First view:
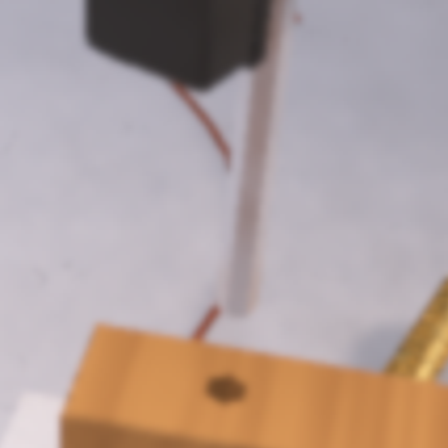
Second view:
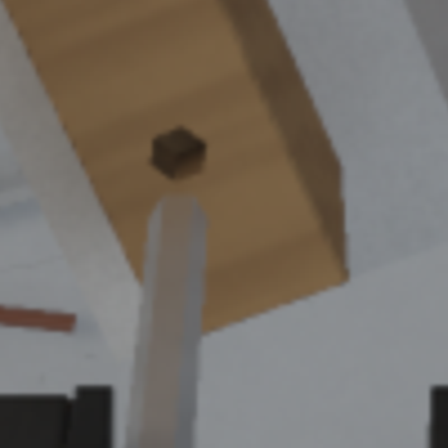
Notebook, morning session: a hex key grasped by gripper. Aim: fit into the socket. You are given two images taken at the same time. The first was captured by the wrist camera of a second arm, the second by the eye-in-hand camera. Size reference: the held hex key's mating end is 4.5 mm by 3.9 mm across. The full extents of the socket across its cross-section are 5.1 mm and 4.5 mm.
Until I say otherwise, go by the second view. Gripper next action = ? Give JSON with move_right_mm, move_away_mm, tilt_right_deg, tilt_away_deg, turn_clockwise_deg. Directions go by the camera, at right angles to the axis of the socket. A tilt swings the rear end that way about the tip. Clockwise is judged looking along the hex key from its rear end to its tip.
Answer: {"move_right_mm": -0.4, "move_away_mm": 0.4, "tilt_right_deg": 0, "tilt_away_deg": 0, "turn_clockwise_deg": -22}
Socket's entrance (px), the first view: [225, 389]
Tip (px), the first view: [236, 307]
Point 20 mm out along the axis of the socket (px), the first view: [242, 240]
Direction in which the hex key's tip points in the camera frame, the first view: [-0.09, 0.84, 0.54]
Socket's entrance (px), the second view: [178, 154]
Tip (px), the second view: [178, 216]
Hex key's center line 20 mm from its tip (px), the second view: [167, 347]
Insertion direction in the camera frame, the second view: [0.00, -0.33, 0.94]
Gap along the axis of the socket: 12 mm
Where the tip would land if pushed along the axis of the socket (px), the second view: [184, 150]
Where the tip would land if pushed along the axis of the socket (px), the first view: [226, 392]
